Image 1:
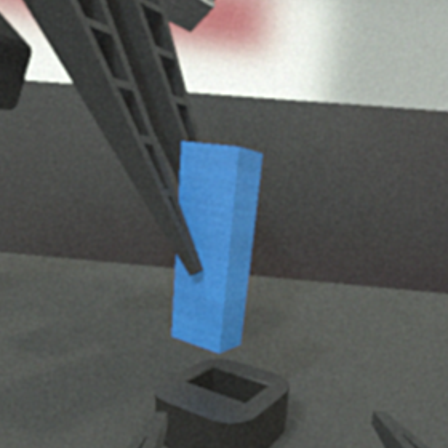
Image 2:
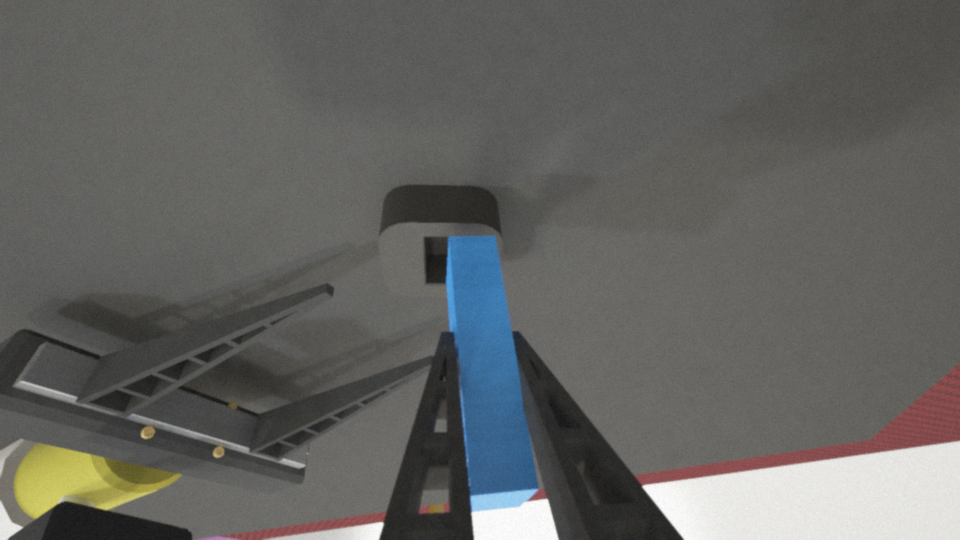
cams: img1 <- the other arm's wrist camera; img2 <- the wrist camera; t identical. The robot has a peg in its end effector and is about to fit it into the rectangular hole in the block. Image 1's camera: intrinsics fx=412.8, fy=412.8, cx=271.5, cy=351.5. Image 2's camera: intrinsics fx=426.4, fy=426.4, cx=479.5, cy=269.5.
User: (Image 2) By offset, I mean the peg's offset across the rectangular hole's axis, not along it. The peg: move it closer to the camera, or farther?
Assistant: Farther
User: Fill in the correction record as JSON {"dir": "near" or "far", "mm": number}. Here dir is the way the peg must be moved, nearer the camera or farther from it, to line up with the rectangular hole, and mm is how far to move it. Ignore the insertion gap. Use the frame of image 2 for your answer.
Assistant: {"dir": "far", "mm": 14.4}
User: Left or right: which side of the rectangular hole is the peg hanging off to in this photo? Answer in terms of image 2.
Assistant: right
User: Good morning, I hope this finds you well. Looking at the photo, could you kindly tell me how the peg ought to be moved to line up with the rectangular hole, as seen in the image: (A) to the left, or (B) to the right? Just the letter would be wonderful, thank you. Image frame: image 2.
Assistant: A
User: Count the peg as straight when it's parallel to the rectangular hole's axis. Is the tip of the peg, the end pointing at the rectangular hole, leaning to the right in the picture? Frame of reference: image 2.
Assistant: No
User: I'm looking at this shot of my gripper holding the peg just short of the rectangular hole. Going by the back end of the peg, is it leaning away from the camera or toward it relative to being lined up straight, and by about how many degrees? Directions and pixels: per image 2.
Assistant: Away from the camera, 2°
